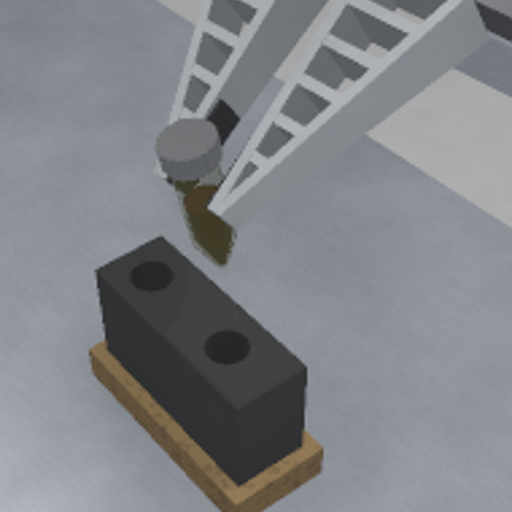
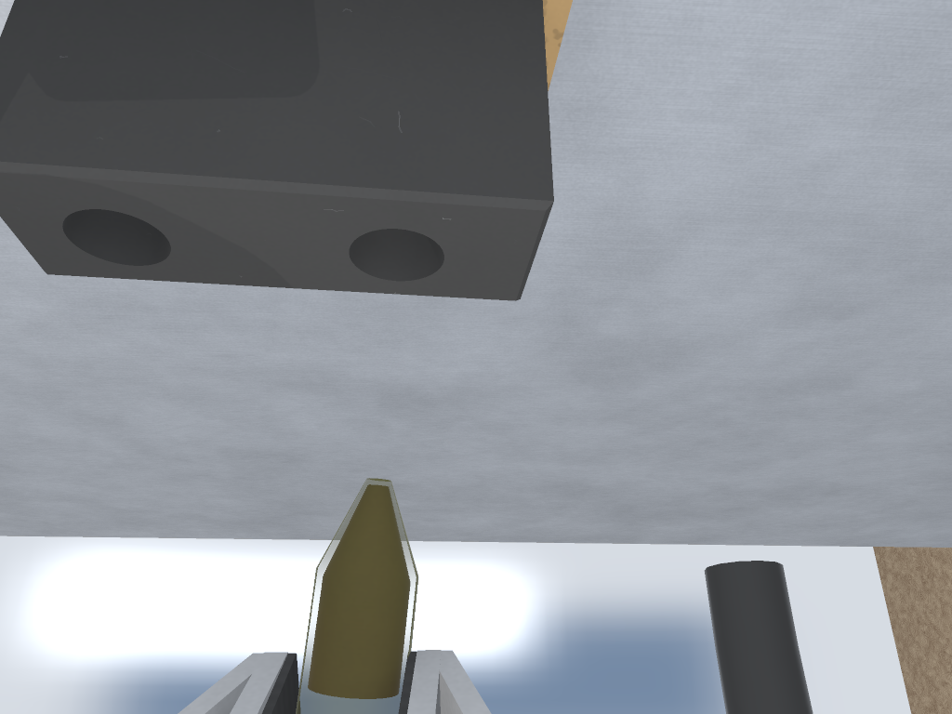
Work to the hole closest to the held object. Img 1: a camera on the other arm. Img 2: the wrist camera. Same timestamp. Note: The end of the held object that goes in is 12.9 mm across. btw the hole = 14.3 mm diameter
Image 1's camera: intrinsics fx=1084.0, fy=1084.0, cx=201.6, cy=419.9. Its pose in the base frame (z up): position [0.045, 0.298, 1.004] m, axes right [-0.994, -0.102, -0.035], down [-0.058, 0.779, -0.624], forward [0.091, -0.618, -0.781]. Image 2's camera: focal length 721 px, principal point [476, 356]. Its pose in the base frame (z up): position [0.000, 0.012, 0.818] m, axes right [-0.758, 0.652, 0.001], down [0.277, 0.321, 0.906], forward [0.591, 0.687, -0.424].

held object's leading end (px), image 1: [222, 264]
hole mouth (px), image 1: [227, 347]
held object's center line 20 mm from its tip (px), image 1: [207, 213]
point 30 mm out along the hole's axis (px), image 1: [225, 276]
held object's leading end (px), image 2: [379, 479]
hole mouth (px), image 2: [396, 256]
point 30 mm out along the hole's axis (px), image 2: [386, 448]
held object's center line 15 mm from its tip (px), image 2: [364, 600]
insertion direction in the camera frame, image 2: [0.00, -0.91, 0.42]
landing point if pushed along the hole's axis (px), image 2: [391, 257]
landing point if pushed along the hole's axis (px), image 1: [224, 346]

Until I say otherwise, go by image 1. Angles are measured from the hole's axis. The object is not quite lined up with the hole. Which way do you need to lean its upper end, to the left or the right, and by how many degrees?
To the right, 10°

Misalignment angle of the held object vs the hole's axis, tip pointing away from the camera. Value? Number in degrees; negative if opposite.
+3

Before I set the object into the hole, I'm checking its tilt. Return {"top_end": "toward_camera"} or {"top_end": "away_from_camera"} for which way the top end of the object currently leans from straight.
{"top_end": "toward_camera"}

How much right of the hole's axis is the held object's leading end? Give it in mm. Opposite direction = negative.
-0.7

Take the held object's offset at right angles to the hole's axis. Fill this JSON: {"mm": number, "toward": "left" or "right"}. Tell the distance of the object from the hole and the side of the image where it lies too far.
{"mm": 0.7, "toward": "left"}

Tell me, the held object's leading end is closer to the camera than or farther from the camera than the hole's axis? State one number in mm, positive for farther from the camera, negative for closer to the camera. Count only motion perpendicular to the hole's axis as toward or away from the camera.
+0.4
